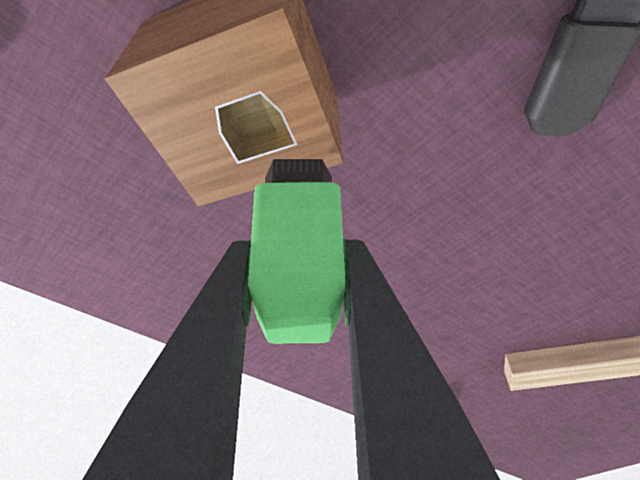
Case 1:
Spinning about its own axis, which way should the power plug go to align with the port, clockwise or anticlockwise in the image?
It should go anticlockwise.
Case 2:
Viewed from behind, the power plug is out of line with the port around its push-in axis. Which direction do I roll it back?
Counterclockwise
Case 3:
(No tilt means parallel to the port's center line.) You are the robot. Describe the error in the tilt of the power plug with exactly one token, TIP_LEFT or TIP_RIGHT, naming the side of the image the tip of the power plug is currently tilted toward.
TIP_LEFT
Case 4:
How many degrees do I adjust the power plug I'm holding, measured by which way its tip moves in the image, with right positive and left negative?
2°
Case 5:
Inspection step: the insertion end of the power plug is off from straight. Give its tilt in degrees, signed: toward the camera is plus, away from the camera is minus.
12°
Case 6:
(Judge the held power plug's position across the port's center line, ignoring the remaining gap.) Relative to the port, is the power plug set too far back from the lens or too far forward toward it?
Too far back from the lens, 4.0 mm.
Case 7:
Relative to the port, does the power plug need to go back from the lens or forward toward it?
Forward toward the lens, 4.0 mm.
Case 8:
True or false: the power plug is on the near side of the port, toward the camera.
False
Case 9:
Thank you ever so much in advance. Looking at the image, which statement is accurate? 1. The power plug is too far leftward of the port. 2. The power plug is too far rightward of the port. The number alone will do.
2
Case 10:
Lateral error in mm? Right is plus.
11.8 mm
